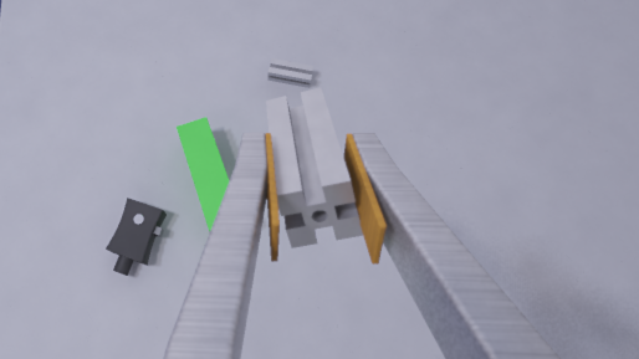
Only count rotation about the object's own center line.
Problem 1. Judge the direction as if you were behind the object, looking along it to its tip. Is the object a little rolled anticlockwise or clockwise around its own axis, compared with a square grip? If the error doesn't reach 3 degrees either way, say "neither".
Anticlockwise
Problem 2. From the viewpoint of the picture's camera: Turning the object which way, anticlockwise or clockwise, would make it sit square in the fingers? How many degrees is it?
16.0 degrees clockwise
